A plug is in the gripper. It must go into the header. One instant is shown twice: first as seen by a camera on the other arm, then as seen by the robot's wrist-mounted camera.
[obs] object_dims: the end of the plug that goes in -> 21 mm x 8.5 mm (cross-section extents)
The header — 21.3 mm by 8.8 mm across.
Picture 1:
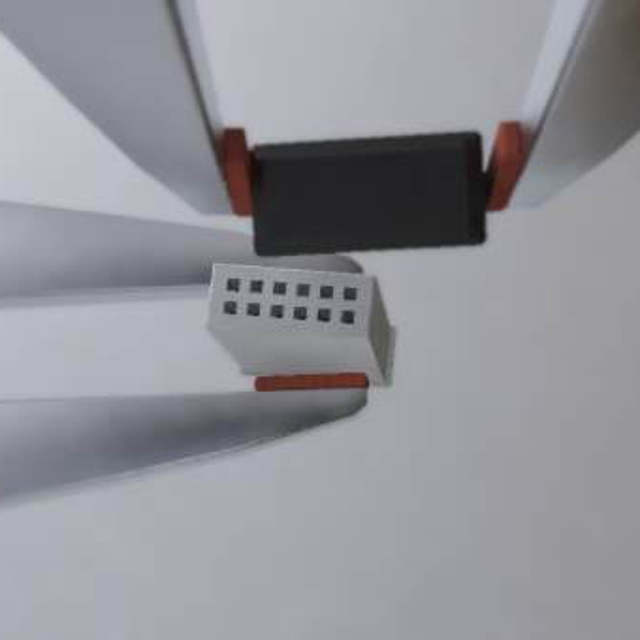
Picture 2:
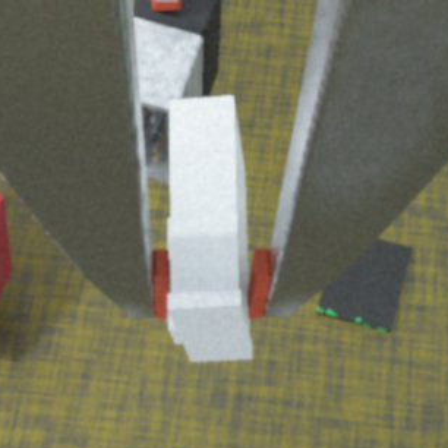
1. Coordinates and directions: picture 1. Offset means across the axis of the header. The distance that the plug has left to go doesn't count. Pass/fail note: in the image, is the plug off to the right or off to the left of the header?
Off to the left
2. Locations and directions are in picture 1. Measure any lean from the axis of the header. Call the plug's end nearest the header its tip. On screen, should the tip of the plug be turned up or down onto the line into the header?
down
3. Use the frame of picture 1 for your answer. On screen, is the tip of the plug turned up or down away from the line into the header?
up
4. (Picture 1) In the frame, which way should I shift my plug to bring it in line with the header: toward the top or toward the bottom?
top
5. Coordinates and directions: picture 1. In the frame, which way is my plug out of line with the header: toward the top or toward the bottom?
bottom
